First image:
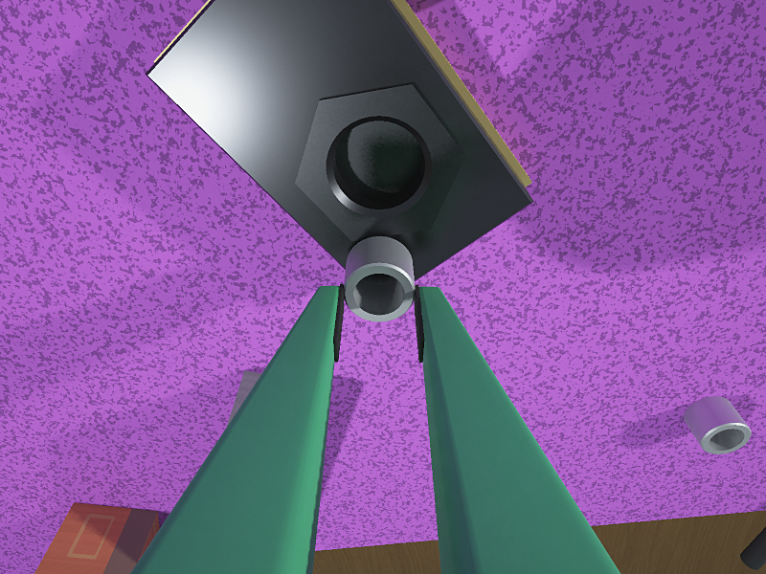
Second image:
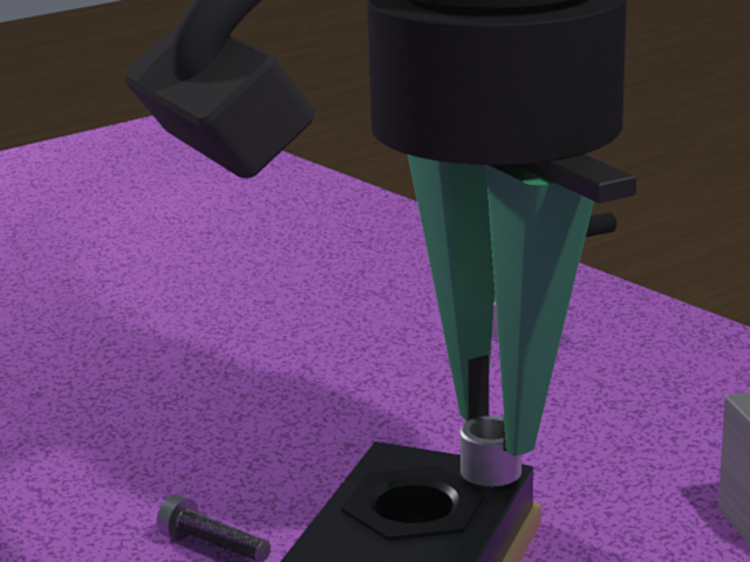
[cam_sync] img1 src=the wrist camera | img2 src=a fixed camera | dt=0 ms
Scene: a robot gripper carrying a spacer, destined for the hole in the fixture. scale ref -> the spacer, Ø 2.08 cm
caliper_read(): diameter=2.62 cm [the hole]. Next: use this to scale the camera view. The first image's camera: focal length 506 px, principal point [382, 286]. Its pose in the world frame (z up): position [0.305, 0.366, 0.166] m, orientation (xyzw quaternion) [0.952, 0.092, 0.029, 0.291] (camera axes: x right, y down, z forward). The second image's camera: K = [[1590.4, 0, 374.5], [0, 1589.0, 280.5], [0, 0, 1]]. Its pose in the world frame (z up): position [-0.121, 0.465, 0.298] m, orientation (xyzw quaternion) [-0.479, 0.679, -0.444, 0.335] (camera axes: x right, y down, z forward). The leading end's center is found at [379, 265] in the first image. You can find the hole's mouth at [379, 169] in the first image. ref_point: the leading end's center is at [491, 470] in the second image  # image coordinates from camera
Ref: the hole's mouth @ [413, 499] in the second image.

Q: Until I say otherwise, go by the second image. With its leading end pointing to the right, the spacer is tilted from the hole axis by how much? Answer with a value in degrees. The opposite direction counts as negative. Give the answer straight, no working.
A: 0

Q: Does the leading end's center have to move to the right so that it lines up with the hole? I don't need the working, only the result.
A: No

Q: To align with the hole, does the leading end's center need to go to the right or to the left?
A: Left

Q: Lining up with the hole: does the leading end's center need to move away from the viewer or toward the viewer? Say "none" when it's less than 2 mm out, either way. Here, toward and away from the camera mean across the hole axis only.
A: Toward

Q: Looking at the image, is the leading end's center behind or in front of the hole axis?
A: Behind
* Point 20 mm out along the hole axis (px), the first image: [378, 199]
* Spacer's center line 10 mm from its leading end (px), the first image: [379, 283]
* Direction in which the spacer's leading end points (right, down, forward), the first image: [0.00, -0.56, 0.83]
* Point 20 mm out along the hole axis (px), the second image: [412, 446]
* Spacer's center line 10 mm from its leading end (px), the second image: [490, 444]
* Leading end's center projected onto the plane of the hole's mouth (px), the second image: [491, 475]
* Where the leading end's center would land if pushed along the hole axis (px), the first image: [379, 262]
